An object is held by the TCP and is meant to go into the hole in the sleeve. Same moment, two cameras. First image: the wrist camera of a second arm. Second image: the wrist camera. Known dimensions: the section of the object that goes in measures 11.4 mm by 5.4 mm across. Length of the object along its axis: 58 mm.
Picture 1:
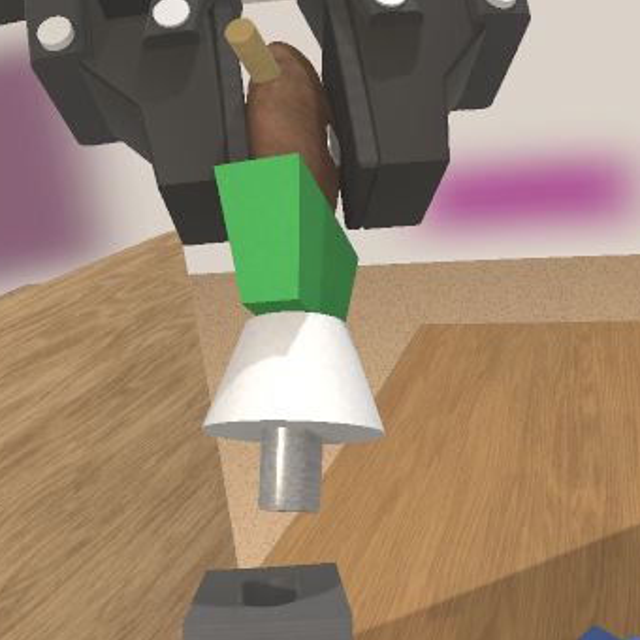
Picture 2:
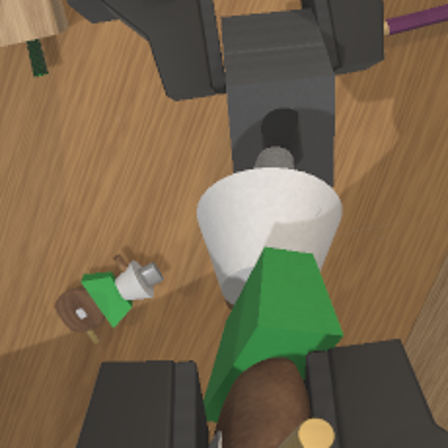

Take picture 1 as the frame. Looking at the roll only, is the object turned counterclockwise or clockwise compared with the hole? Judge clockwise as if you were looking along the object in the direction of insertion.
Clockwise
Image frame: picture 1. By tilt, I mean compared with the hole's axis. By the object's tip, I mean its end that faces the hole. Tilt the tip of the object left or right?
Right
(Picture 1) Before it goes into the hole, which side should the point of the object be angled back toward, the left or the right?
It should be angled back toward the right.
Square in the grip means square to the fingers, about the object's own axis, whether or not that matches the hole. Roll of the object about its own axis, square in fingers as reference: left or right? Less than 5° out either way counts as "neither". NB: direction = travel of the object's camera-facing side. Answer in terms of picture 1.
Left
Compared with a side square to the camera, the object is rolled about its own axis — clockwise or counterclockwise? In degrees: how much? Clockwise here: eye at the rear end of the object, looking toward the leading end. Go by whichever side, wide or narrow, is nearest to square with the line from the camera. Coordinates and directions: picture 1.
16° clockwise
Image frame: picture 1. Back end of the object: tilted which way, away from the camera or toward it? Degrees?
Away from the camera, 11°
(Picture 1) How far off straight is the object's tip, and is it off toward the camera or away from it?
11°, toward the camera
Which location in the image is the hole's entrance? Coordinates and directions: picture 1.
[269, 590]
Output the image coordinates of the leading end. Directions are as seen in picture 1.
[290, 511]
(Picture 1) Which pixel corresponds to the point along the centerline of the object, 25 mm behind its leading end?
[296, 300]
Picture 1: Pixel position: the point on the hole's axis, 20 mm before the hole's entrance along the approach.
[259, 423]
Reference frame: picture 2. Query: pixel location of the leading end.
[270, 169]
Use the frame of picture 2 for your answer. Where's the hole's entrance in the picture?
[283, 139]
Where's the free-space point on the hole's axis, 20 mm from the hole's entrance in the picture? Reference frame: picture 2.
[296, 220]
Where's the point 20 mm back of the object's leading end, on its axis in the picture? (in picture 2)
[267, 279]
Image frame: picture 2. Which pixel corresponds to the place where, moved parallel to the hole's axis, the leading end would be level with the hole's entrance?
[265, 132]
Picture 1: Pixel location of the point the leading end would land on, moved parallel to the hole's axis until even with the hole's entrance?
[294, 593]
